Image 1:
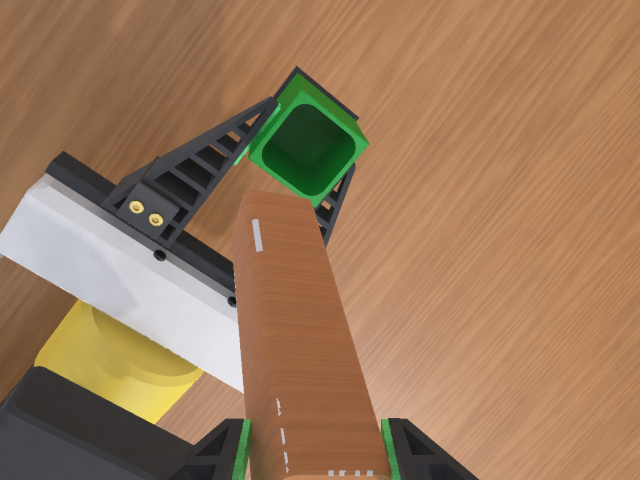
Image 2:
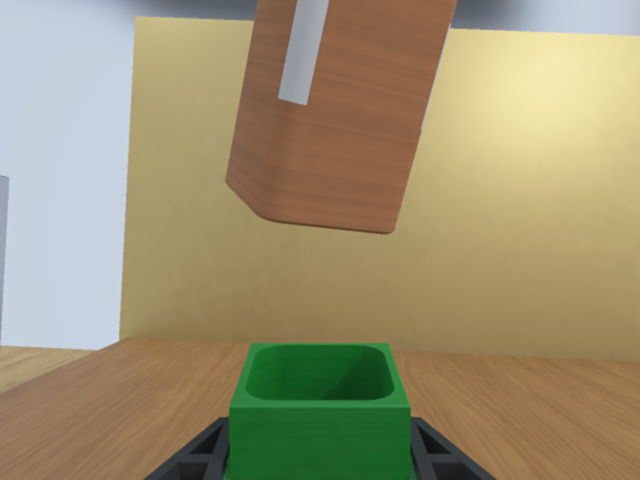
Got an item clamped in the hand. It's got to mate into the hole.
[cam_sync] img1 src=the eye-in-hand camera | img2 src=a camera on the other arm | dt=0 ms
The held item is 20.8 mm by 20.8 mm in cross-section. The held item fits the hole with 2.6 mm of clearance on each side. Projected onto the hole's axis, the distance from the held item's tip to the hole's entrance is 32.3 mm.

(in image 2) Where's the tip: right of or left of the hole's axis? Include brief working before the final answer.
Tip at [305, 207], hole at [320, 369]
Gap along the axis ≈ 32.3 mm
Pushed straight in, it lands at [306, 414]
Its miss has a component of 13.2 px left
Scale that way ≈ 5.84 px/mm
Offset = 13.2 / 5.84 = 2.3 mm
Answer: left

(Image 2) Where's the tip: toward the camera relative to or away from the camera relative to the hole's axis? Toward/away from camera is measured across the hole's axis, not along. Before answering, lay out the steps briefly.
Image 2: tip at [305, 207], hole at [320, 369]
Image 1: tip at [271, 222], hole at [308, 151]
Let g be the gap along the axis, d the offset away from image 2's camera, and s the offset to the right in image 2
s ≈ -2.3 mm
In image 2 it looks 23.0 mm out along the axis: 0.92 g + 0.38 d = 23.0
In image 1 it looks -14.9 mm across the axis (right is positive): 0.76 d + 0.65 s = -14.9
Solving: g = 32.3 mm, d = -17.6 mm
Answer: toward

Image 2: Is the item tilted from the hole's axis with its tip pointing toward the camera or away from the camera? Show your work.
If it were straight, the item would be seen about 84° from end-on
It's seen about 77° from end-on
Its tail end leans 84 - 77 = 7° toward the camera, so its tip points away from the camera
Answer: away

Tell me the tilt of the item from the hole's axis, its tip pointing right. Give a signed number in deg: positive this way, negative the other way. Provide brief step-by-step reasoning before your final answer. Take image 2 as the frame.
Tip at [305, 207]
20 mm back along its center line: [337, 67]
If it were straight, that would be at [305, 65]
The difference has a component of 32.0 px right
At about 7.23 px/mm, that's 32.0 / 7.23 = 4.4 mm
Its tail end leans asin(4.4 / 20) = 13° that way, so its tip points left
Answer: -13

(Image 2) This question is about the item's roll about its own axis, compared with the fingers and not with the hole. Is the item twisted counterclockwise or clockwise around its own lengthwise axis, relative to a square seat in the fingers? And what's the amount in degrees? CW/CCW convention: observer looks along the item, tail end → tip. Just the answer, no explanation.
16° clockwise

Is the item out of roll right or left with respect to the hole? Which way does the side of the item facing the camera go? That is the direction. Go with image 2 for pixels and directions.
right

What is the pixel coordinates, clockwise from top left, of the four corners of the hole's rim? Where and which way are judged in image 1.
[302, 96], [362, 145], [314, 202], [254, 157]

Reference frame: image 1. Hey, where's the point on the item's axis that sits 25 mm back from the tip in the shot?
[281, 278]

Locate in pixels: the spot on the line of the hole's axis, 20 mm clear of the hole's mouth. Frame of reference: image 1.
[312, 168]

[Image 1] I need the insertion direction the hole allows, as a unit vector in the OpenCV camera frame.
[-0.07, -0.41, 0.91]

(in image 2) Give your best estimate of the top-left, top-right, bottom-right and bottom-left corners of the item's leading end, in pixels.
[223, 181], [337, 197], [396, 236], [262, 221]

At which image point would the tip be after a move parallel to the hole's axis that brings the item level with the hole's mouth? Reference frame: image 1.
[272, 187]
